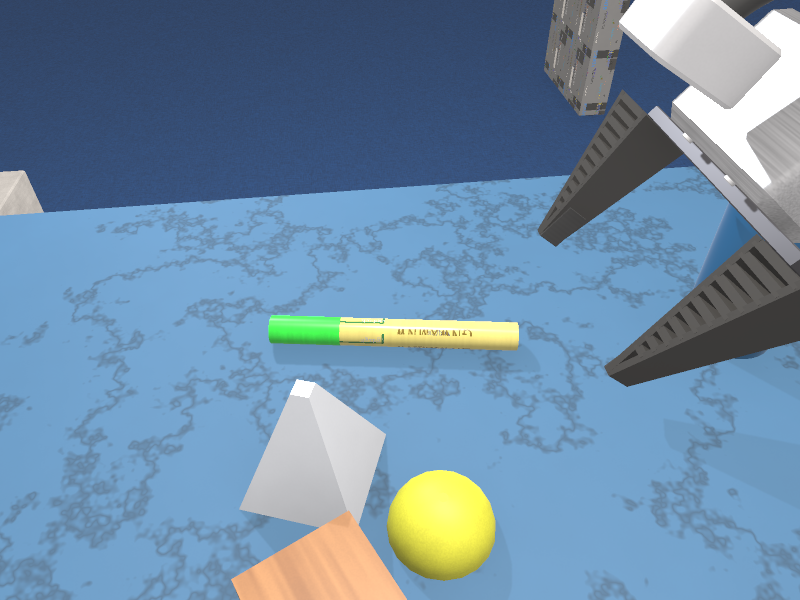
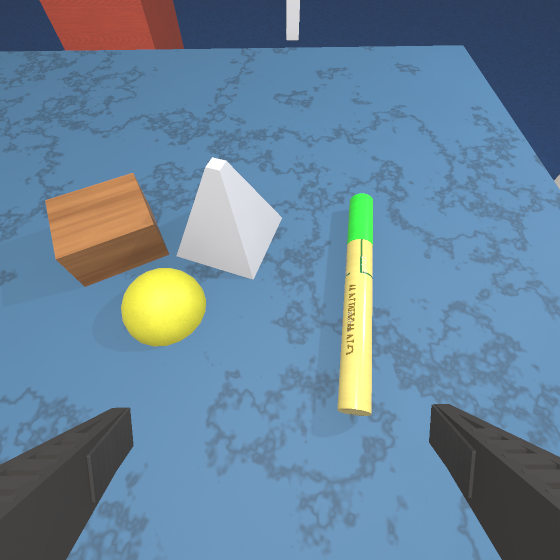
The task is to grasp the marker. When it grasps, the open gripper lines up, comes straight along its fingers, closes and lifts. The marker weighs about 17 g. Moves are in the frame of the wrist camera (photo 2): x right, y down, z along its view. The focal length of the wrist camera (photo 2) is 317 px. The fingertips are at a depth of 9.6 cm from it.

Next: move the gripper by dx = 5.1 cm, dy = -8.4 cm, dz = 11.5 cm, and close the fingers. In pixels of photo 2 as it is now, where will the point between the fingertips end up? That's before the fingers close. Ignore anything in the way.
(356, 219)

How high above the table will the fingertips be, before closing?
1.1 cm

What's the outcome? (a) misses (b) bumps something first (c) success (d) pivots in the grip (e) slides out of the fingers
c

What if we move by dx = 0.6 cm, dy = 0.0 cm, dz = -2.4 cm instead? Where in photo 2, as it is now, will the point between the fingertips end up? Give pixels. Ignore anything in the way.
(309, 474)

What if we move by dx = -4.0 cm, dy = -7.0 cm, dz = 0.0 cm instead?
(147, 194)
